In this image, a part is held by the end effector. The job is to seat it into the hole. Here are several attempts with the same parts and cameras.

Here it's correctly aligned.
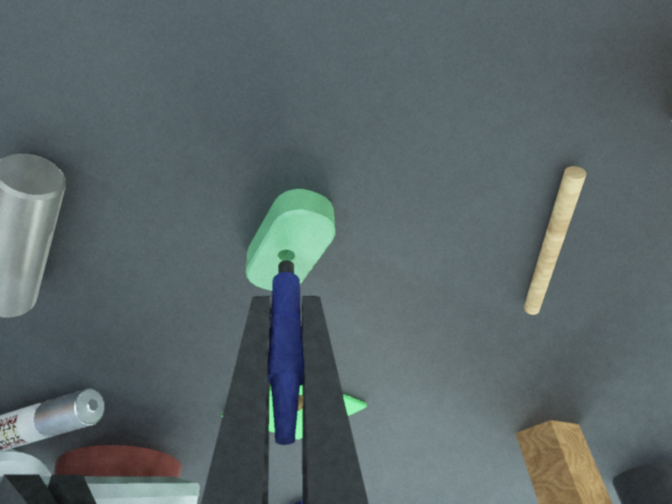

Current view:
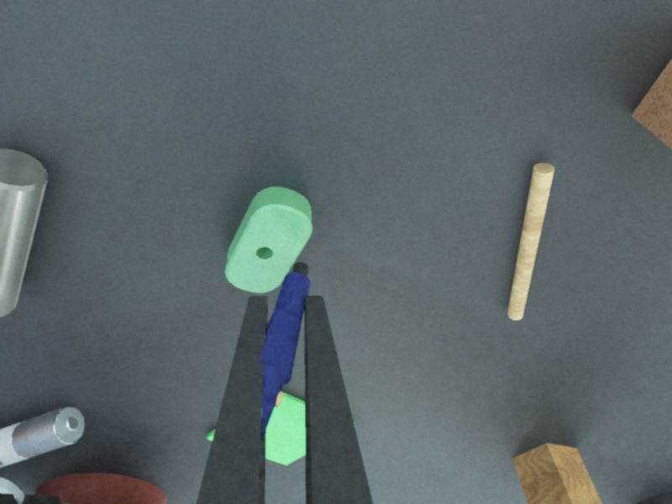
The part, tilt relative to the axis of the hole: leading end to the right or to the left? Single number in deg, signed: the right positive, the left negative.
+13

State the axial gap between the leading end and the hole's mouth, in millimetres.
5.4

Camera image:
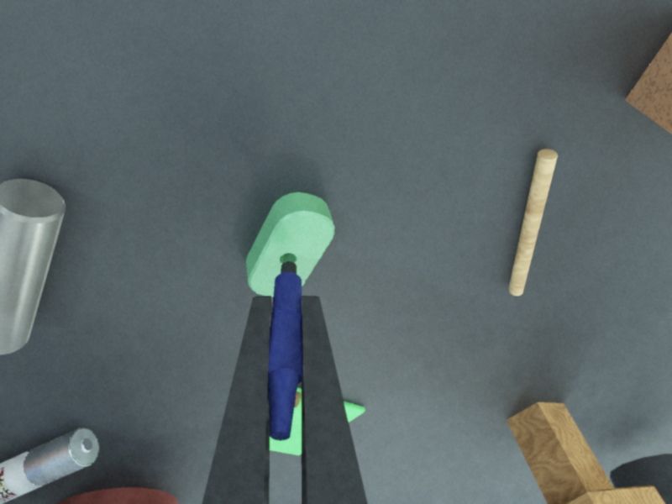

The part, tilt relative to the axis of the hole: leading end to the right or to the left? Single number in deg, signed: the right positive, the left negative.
+10

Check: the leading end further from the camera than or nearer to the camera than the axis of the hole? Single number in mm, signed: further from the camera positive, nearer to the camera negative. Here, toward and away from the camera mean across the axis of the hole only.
-1.7

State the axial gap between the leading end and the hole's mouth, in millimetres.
4.3

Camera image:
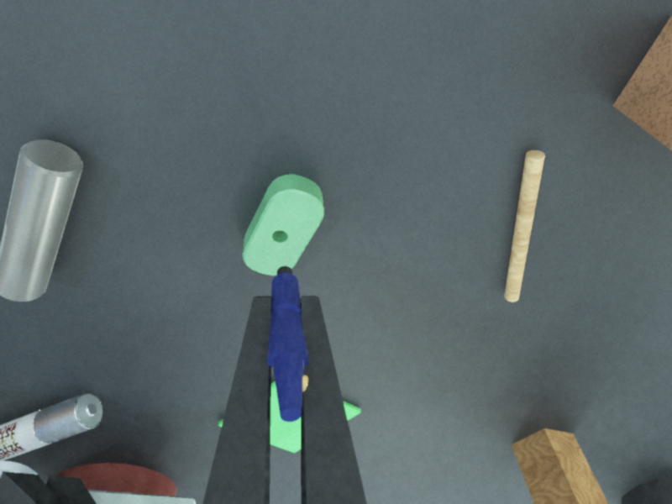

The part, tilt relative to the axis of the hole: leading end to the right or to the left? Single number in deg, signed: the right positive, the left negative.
-1

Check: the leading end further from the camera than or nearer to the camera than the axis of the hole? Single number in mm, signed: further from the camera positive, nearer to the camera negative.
-0.6

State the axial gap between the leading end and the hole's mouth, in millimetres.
15.7

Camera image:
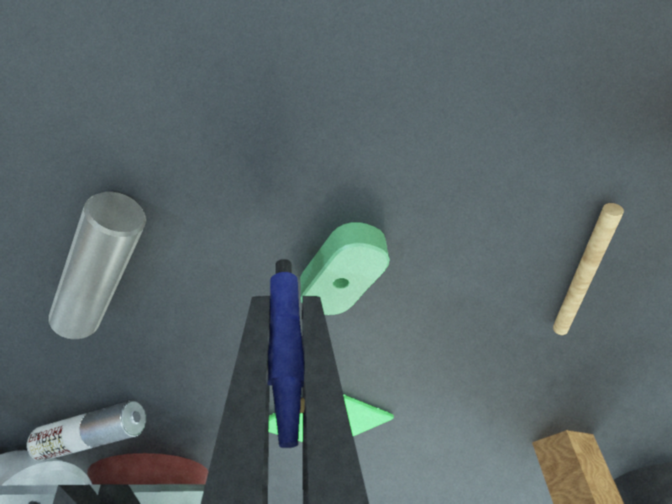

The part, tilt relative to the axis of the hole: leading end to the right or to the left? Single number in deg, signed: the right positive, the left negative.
-1

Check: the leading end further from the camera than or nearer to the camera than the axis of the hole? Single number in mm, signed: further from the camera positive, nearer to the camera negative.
-12.1

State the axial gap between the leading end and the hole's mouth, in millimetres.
2.2

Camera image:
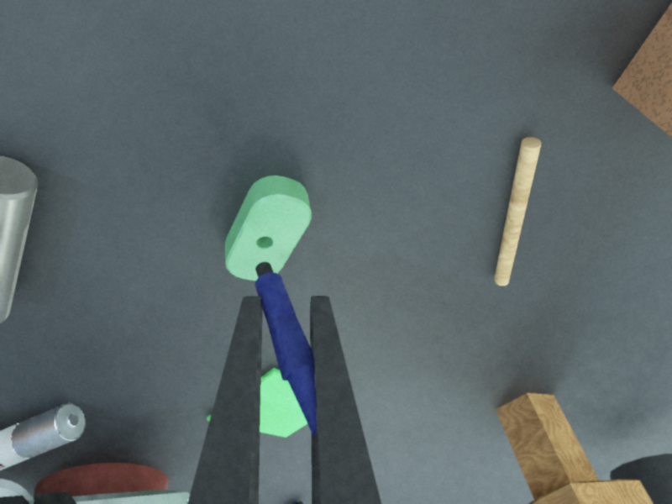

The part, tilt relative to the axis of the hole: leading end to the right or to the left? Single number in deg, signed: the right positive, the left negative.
-11

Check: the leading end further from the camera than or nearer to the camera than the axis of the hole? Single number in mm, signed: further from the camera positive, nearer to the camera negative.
+0.7

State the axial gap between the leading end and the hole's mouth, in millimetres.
8.2

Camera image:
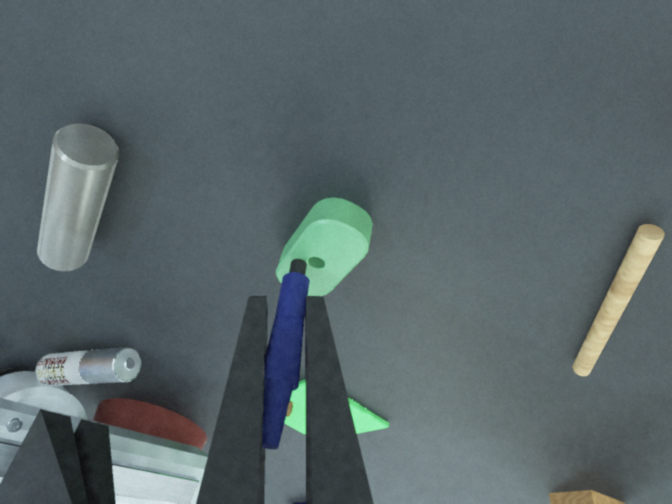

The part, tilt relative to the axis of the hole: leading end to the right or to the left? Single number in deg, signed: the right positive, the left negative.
-7

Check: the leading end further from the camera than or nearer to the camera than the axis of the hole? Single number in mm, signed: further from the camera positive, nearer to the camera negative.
+1.1

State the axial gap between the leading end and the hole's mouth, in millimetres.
0.8

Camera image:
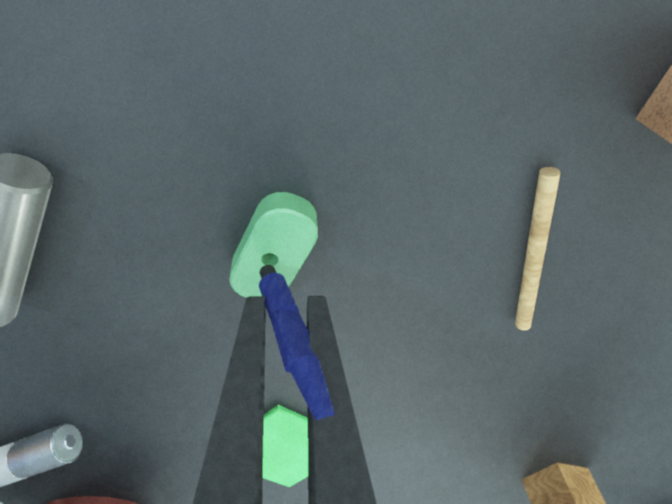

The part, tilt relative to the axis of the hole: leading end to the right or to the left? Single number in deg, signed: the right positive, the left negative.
-16

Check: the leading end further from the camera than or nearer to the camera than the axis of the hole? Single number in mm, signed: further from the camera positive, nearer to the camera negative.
+1.0

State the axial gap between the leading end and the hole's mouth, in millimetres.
3.1
